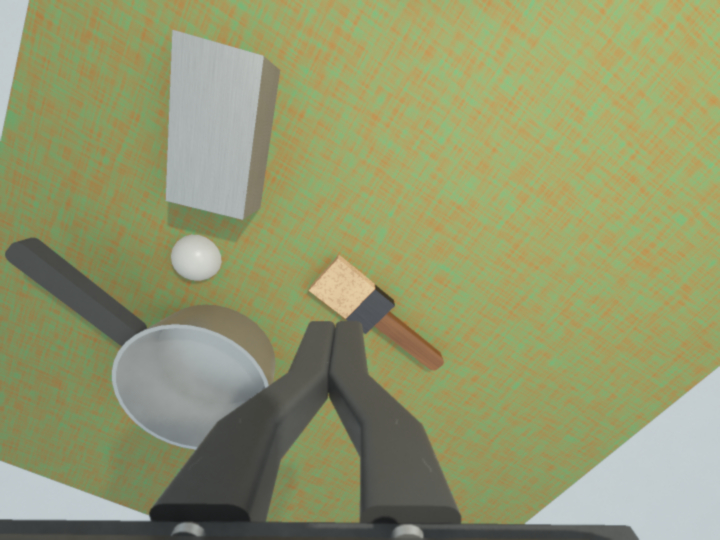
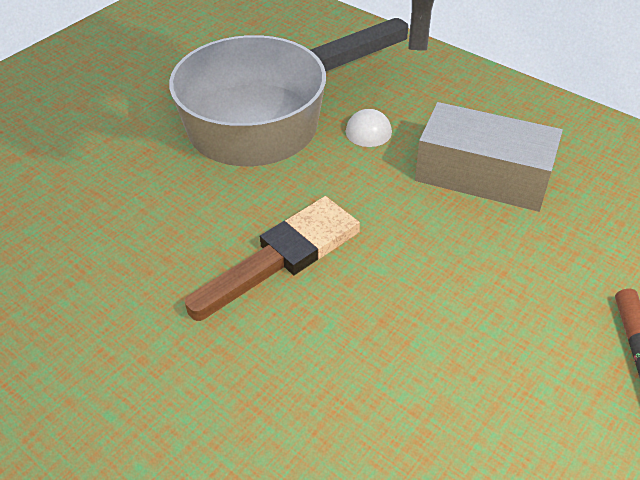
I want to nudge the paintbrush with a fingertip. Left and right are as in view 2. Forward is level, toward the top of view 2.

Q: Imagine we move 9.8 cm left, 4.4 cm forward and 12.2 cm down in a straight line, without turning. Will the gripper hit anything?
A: No.
